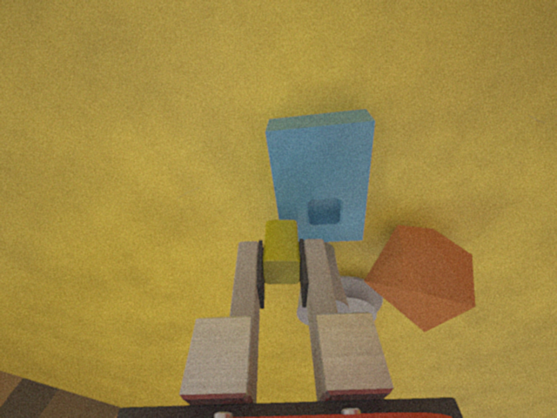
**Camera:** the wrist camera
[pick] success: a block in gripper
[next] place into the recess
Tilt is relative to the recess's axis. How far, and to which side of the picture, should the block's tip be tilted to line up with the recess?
3° to the right

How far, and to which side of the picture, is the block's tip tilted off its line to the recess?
3° to the left

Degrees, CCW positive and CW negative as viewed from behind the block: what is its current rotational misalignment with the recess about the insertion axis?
-5°

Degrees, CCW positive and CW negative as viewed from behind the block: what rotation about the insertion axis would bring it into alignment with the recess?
5°
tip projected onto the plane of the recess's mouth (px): (282, 221)
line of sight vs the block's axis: 41°
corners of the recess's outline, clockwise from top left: (307, 201), (341, 199), (340, 225), (308, 226)
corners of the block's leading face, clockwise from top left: (266, 220), (296, 219), (296, 242), (267, 242)
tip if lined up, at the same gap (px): (325, 223)
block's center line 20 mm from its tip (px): (281, 257)

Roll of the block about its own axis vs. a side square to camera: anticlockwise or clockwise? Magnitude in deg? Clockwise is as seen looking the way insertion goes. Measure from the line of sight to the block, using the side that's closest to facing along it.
1° anticlockwise

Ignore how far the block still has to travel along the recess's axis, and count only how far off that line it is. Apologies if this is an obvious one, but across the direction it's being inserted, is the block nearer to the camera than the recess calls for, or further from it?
further

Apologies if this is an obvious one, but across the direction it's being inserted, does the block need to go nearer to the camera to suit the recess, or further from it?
nearer
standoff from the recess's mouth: 8.6 mm
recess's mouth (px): (324, 213)
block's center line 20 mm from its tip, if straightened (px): (279, 257)
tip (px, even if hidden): (281, 231)
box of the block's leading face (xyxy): [266, 219, 296, 242]
